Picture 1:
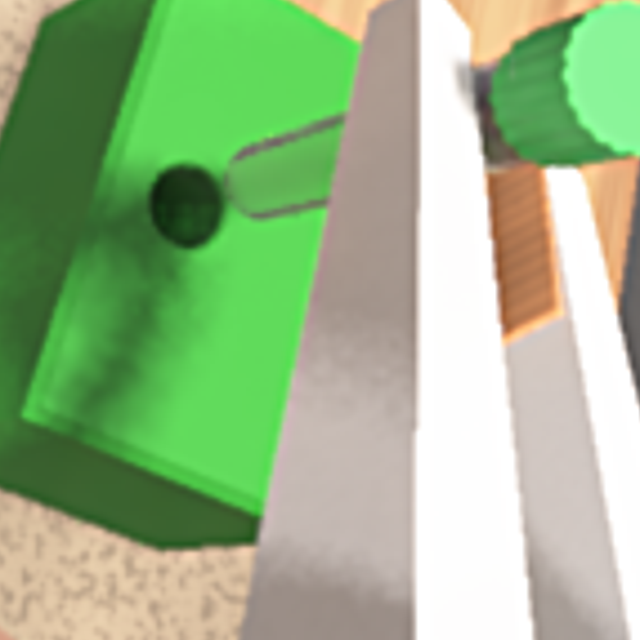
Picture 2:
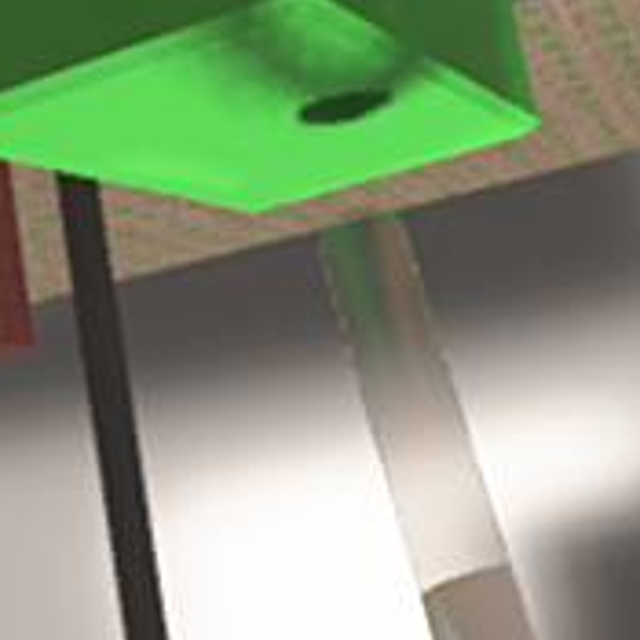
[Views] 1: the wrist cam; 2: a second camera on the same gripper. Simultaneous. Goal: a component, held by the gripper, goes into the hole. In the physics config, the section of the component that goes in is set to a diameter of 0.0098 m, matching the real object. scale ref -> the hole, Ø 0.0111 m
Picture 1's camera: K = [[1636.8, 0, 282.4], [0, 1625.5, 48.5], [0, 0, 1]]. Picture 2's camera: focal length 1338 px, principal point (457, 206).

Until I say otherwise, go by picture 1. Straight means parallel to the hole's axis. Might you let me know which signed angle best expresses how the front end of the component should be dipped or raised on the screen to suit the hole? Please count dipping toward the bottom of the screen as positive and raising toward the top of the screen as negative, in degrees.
+2°

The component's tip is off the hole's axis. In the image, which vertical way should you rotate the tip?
Down

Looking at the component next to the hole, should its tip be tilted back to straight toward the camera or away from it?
Its tip should be tilted back toward the camera.

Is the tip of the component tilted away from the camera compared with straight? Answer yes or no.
yes

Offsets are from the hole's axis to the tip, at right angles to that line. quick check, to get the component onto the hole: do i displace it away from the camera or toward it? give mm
toward the camera, 2.1 mm

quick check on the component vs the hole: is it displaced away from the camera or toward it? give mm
away from the camera, 2.1 mm
